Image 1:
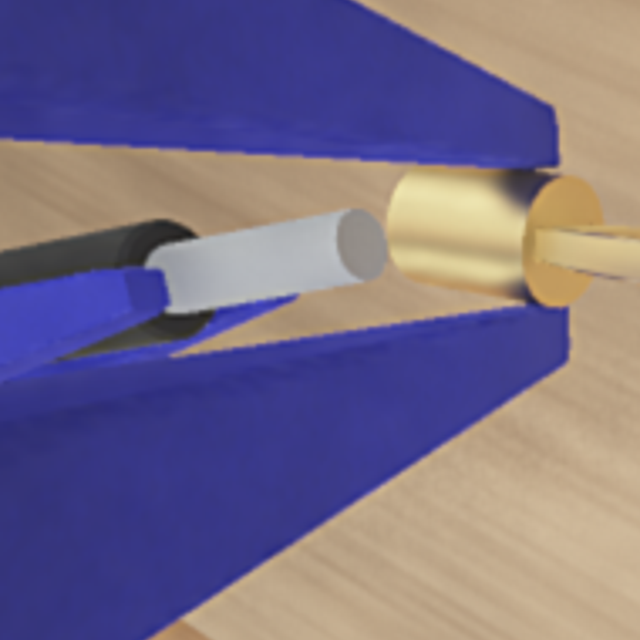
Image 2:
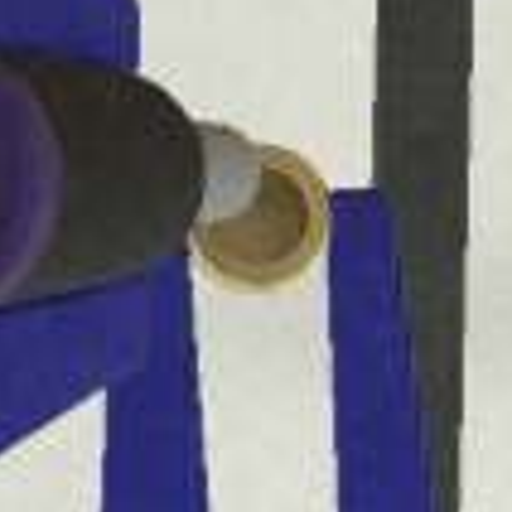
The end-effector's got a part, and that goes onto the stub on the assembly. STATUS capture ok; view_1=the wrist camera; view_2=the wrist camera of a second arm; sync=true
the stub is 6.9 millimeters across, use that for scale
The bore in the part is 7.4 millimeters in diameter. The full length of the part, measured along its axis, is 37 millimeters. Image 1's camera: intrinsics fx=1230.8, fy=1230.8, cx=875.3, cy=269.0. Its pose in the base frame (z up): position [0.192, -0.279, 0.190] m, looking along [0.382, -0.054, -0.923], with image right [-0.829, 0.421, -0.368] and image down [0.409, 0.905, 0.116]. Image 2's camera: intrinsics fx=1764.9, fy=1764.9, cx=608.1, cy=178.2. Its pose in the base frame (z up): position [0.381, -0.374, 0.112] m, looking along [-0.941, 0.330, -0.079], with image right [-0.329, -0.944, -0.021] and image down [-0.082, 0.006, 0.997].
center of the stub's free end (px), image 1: (362, 244)
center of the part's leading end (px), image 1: (431, 221)
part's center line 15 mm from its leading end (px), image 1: (572, 242)
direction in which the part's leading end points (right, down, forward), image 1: [-0.92, -0.13, 0.38]
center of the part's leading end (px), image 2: (258, 215)
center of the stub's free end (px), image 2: (212, 171)
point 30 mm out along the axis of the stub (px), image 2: (306, 168)
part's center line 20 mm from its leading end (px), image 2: (252, 233)
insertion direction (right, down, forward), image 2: [-0.05, 0.01, -1.00]
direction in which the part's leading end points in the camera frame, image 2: [0.22, -0.10, -0.97]
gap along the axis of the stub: 10.4 mm
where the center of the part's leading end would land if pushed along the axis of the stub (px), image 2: (222, 220)
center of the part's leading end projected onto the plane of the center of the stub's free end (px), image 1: (335, 239)
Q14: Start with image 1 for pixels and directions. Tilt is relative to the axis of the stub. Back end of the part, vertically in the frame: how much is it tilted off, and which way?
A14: 15°, down
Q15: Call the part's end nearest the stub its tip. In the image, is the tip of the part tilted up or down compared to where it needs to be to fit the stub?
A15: up
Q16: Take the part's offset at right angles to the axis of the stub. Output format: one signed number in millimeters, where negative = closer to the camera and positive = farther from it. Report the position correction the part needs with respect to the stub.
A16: 3.4
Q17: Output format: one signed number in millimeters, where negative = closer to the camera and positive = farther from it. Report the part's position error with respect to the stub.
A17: -3.4
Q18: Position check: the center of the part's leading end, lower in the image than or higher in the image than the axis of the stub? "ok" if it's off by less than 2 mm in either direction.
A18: ok
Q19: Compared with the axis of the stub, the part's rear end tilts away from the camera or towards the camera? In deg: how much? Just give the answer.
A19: 7° towards
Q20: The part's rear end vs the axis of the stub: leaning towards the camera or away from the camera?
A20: towards
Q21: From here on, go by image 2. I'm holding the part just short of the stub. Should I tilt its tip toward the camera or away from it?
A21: Away from the camera.
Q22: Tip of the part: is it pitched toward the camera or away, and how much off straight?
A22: Toward, 16°
